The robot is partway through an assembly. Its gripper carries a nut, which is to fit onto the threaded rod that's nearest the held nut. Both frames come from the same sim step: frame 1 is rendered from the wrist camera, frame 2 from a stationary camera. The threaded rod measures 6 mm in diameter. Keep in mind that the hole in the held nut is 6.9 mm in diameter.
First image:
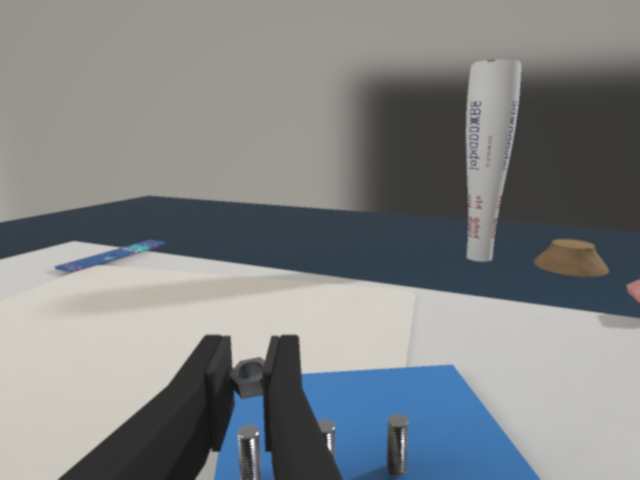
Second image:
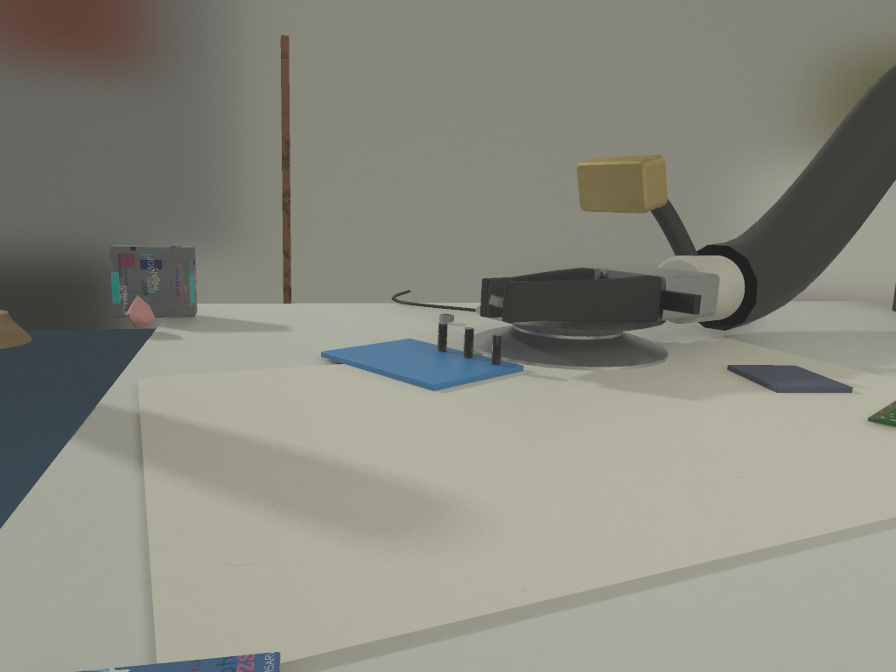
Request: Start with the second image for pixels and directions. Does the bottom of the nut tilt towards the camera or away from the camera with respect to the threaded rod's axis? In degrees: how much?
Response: 0°

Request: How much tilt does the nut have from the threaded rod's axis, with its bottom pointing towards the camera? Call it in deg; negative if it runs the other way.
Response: 0

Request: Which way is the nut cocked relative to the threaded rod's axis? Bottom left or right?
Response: Left

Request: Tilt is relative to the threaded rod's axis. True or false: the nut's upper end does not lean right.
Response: false

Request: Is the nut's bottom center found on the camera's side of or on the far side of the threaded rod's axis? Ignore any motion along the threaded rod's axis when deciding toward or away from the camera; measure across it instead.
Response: Far side

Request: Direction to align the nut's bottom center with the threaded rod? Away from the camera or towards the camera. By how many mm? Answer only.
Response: Towards, 2.7 mm
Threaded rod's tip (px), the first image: [248, 430]
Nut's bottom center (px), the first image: [253, 385]
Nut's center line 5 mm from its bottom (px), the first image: [249, 370]
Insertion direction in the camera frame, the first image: [0.00, 0.97, 0.24]
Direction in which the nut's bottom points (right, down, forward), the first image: [0.14, 0.91, 0.38]
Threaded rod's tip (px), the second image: [497, 333]
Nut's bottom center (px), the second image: [498, 305]
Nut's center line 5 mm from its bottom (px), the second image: [500, 296]
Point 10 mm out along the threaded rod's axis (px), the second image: [498, 315]
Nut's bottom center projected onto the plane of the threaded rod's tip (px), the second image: [496, 332]
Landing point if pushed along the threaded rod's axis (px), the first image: [255, 434]

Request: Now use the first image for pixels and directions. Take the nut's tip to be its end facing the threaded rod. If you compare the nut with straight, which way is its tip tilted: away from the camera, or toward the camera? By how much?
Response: Away from the camera, 7 degrees
